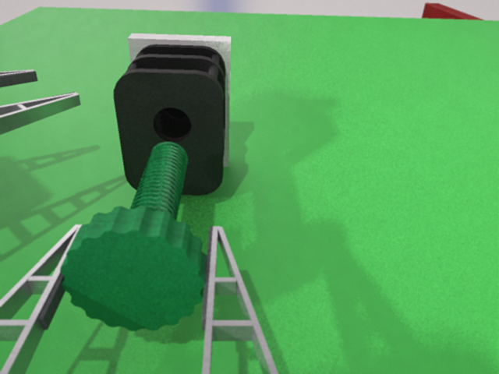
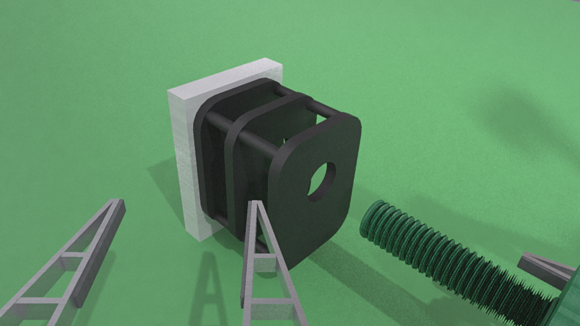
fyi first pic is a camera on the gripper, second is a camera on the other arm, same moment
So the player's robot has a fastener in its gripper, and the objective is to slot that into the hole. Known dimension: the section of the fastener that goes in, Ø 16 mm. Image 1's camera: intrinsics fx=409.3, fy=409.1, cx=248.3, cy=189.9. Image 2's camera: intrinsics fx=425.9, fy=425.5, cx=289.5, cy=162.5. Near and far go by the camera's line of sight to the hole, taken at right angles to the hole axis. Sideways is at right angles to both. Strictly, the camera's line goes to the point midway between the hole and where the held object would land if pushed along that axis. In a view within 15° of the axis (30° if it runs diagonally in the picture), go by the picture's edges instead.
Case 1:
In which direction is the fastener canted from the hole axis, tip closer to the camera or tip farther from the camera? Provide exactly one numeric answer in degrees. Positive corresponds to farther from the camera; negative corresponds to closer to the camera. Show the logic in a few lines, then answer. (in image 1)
If it were straight, the fastener would be seen about 30° from end-on
It's seen about 30° from end-on
Its back end leans 30 - 30 = 0°
=> 0
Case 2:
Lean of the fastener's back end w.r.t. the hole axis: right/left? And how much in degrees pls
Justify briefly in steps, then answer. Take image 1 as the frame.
Tip at [169, 157]
50 mm back along its center line: [148, 233]
If it were straight, that would be at [148, 233]
The difference has a component of 0.0 px right
At about 3.24 px/mm, that's 0.0 / 3.24 = 0.0 mm
Its back end leans asin(0.0 / 50) = 0° that way
=> 0°
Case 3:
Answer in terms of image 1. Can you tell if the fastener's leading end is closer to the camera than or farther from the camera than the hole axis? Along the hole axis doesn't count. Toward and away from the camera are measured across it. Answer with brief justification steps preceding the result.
Image 1: tip at [169, 157], hole at [172, 125]
Image 2: tip at [371, 217], hole at [322, 182]
Let g be the gap along the axis, d the offset away from image 1's camera, and s the offset to the right in image 1
s ≈ 2.7 mm
In image 1 it looks 13.2 mm out along the axis: 0.43 g + 0.9 d - 0.01 s = 13.2
In image 2 it looks 22.2 mm out along the axis: 0.88 g + 0.2 d + 0.43 s = 22.2
Solving: g = 23.1 mm, d = 3.7 mm
=> Farther
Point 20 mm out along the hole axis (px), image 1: [166, 145]
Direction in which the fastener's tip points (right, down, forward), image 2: [-0.72, -0.42, 0.55]
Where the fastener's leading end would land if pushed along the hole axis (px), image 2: [323, 189]
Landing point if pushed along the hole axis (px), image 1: [176, 134]
